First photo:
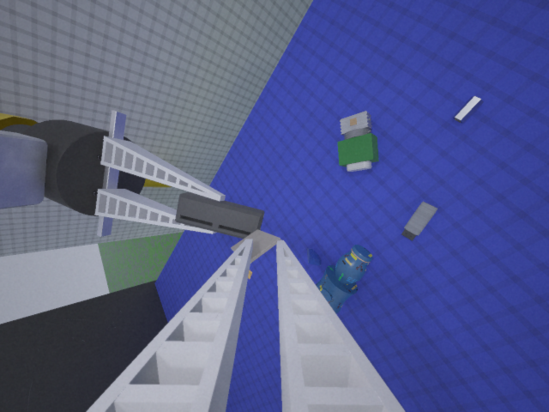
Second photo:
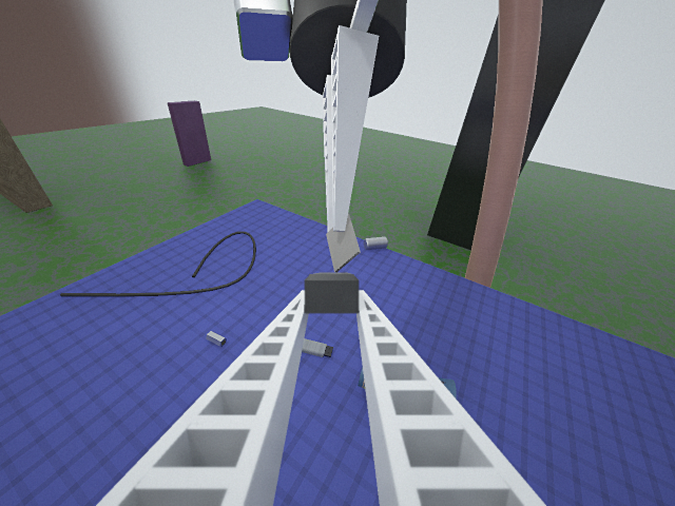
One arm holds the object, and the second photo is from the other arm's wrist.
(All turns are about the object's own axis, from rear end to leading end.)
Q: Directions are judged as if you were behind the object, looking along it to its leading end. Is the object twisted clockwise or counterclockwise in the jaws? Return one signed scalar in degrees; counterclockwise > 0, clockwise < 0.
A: 29
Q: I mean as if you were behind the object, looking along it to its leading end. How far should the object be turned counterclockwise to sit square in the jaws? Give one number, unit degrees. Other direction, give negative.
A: -29
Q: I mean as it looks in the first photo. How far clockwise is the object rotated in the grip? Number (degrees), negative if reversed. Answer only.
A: -29
